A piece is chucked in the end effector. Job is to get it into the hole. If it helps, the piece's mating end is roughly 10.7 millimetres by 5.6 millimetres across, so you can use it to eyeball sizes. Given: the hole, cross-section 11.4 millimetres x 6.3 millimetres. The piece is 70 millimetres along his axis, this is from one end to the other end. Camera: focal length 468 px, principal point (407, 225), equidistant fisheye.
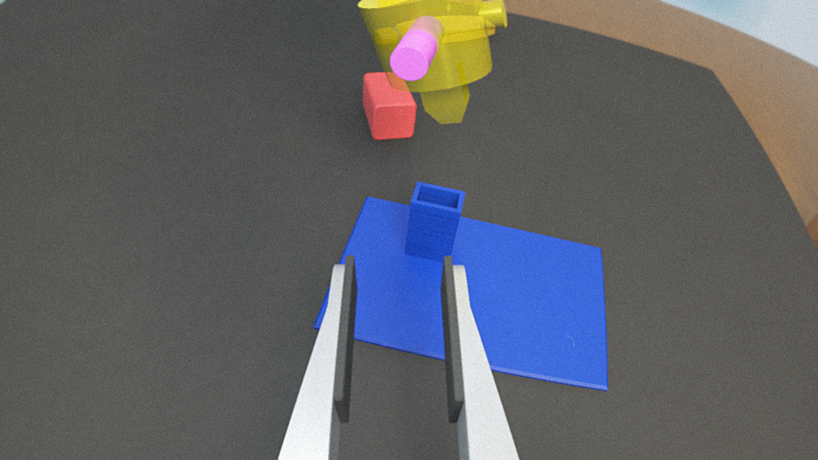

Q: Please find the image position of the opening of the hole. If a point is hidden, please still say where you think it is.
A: (438, 196)

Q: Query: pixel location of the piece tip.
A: (452, 120)

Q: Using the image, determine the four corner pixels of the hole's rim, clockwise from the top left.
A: (421, 185), (460, 193), (456, 208), (416, 200)

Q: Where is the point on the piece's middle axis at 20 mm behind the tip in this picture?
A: (433, 50)

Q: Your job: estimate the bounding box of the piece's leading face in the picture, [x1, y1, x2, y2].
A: [440, 116, 463, 124]

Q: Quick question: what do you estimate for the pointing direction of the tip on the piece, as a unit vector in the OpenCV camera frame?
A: [0.27, 0.71, 0.65]

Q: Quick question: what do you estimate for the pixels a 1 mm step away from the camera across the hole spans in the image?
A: 2.4

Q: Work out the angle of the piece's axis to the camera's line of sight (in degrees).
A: 60

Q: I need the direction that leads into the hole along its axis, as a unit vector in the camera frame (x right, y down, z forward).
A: [-0.08, 0.68, 0.73]

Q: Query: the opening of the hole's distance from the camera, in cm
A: 13.1 cm

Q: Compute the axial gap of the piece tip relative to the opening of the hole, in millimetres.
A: 22.4

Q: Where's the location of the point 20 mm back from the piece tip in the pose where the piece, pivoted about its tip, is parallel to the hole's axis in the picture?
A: (463, 51)

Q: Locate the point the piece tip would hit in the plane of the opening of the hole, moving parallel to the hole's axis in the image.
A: (440, 184)

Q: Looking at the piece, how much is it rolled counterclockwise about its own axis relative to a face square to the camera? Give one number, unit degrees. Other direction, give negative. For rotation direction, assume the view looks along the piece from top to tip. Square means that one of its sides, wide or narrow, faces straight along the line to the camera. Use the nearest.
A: -18

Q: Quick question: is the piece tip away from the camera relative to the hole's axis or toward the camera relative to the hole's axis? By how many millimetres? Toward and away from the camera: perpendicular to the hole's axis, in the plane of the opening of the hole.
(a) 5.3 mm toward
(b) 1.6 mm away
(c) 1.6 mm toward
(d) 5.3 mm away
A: d

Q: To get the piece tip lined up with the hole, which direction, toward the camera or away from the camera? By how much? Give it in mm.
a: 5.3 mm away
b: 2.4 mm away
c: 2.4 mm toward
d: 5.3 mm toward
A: d

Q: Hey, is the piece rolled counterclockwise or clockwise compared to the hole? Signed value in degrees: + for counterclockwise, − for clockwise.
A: -2
